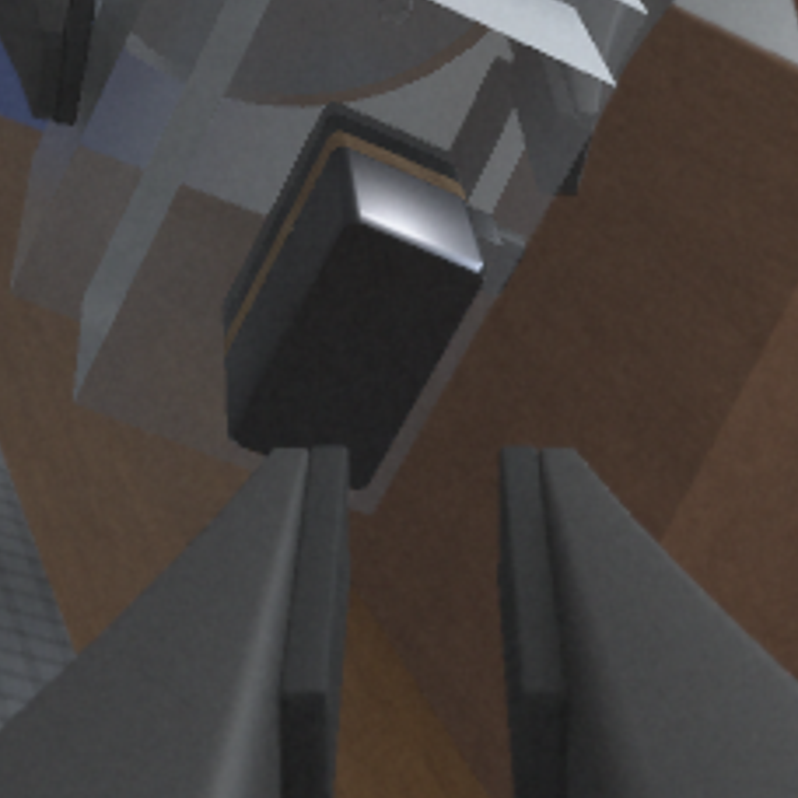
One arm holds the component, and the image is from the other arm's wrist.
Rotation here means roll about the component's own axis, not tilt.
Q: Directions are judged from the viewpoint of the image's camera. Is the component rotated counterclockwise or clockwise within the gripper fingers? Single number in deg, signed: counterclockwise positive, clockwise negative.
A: -16.4

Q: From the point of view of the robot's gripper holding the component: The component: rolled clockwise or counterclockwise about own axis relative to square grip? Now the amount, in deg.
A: 16.4° counterclockwise

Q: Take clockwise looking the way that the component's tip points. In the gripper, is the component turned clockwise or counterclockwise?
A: Counterclockwise

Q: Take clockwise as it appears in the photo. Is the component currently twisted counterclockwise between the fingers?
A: No
